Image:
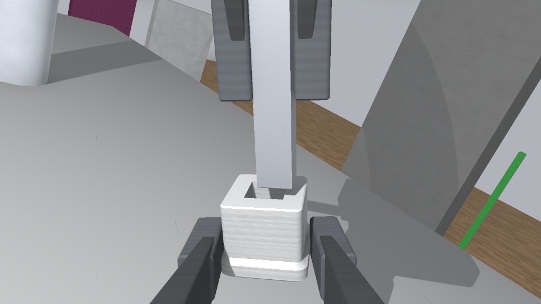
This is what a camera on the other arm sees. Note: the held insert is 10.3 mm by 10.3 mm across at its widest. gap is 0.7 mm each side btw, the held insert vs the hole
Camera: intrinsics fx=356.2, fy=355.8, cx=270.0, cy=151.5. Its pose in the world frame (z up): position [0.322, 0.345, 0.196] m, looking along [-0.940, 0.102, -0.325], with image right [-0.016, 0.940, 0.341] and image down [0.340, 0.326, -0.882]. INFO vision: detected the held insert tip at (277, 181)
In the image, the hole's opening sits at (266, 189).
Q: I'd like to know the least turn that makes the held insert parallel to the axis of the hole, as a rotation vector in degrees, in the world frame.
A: [0, 0, 0]

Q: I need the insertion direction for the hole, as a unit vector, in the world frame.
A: [0.00, 0.37, -0.93]

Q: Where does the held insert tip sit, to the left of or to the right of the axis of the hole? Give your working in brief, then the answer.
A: Tip at (277, 181), hole at (266, 189)
Gap along the axis ≈ 2.9 mm
Pushed straight in, it lands at (277, 190)
Its miss has a component of 11.0 px to the right
Scale that way ≈ 3.26 px/mm
Offset = 11.0 / 3.26 = 3.4 mm
Final answer: Right

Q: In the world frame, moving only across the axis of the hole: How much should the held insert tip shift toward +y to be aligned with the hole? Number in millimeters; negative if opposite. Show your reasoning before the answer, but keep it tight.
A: Move to the right ≈ -3.4 mm, along [-0.03, 0.93, 0.37]
Move further from the camera ≈ 0.5 mm, along [-1.00, -0.02, -0.01]
y: -3.4 × 0.93 + 0.5 × -0.02 = -3.2 mm
Final answer: -3.2

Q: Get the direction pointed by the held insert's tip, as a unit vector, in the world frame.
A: [0.00, 0.37, -0.93]

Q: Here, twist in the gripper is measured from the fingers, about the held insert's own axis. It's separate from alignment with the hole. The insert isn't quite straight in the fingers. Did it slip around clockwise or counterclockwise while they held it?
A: It slipped around clockwise, 6 degrees.

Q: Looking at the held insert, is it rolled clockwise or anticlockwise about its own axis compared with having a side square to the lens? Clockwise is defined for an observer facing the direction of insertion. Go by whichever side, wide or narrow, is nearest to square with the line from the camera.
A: Clockwise

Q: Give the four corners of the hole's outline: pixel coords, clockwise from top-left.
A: (252, 181), (287, 182), (283, 199), (243, 197)

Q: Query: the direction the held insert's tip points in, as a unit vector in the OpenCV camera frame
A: [0.03, 0.94, 0.34]

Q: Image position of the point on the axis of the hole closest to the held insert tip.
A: (266, 181)

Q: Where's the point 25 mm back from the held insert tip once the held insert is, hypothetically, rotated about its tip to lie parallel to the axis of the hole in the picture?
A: (275, 100)
